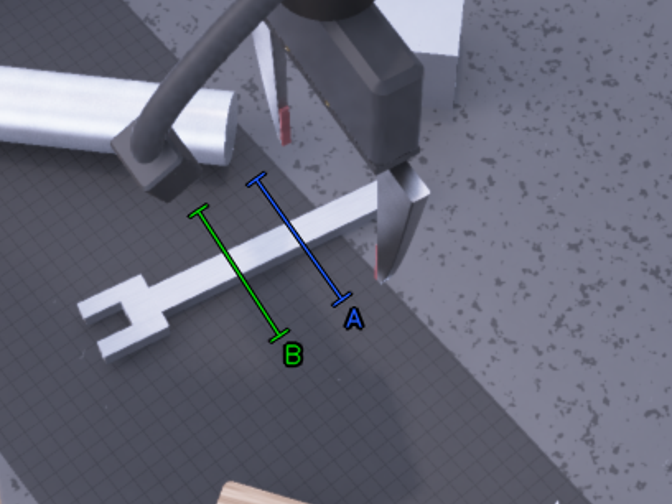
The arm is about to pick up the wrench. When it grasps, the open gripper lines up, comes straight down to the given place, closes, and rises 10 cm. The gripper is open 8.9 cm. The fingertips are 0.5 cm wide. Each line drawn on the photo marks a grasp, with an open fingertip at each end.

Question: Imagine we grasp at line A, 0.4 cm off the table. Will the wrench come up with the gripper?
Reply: Yes
